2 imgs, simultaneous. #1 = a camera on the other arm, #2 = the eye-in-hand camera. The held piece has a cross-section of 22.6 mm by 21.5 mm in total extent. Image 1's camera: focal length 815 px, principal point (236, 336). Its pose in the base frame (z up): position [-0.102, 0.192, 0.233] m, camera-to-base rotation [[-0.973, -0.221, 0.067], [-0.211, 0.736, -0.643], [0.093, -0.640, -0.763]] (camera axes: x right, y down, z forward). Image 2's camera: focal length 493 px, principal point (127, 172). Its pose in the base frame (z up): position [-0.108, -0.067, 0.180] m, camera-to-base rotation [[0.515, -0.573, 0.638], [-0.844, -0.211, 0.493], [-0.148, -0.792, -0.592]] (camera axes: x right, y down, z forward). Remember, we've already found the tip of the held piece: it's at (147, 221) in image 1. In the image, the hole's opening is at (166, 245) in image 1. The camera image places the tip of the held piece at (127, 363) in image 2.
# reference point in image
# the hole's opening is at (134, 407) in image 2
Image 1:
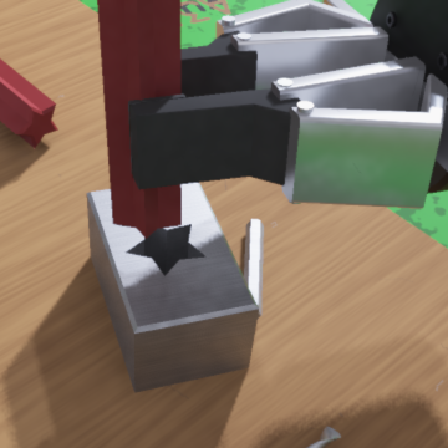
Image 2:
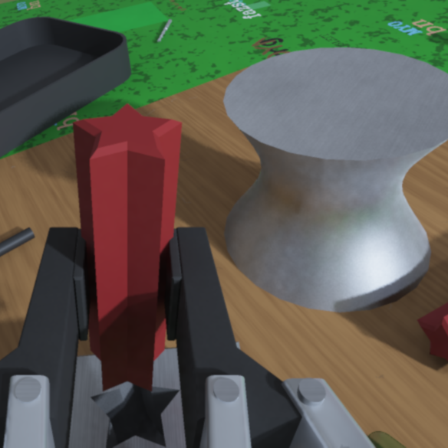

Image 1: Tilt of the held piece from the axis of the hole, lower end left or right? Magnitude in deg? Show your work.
Lower end at (147, 221)
50 mm back along its center line: (142, 79)
If it were straight, that would be at (149, 91)
The difference has a component of 7.3 px left
At about 3.46 px/mm, that's 7.3 / 3.46 = 2.1 mm
Its top leans asin(2.1 / 50) = 2° that way, so its lower end points right
So: 2 deg right
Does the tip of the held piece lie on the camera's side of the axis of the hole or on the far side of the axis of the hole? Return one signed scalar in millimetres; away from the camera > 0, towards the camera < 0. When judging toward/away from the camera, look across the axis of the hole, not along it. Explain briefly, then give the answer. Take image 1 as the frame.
Image 1: lower end at (147, 221), hole at (166, 245)
Image 2: lower end at (127, 363), hole at (134, 407)
Let g be the gap along the axis, d the offset away from image 1's camera, and s the offset to the right in image 1
s ≈ -6.5 mm
In image 1 it looks 7.8 mm out along the axis: 0.72 g + 0.69 d + 0.01 s = 7.8
In image 2 it looks 12.2 mm out along the axis: 0.48 g - 0.45 d - 0.76 s = 12.2
Solving: g = 13.0 mm, d = -2.2 mm
So: -2.2
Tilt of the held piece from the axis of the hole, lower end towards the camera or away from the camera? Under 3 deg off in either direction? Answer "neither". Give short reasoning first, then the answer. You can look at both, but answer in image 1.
If it were straight, the held piece would be seen about 48° from end-on
It's seen about 56° from end-on
Its top leans 56 - 48 = 8° away from the camera, so its lower end points towards the camera
So: towards
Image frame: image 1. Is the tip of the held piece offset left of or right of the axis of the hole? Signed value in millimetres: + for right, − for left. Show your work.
Lower end at (147, 221), hole at (166, 245)
Gap along the axis ≈ 13.1 mm
Pushed straight in, it lands at (147, 249)
Its miss has a component of 18.8 px left
Scale that way ≈ 2.88 px/mm
Offset = 18.8 / 2.88 = 6.5 mm
So: -6.5
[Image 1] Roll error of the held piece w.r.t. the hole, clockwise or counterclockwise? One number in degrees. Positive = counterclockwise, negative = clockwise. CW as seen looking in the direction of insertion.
0
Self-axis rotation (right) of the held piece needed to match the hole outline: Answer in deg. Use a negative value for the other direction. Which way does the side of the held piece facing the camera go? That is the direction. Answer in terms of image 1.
0
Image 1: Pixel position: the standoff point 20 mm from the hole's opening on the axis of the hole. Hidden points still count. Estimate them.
(167, 201)
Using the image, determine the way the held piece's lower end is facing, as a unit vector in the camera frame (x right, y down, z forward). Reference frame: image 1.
[-0.04, 0.74, 0.67]
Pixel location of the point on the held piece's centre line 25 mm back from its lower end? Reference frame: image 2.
(127, 310)
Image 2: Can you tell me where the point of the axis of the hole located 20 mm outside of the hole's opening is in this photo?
(125, 371)
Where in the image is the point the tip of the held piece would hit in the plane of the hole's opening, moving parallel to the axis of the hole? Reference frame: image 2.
(133, 386)
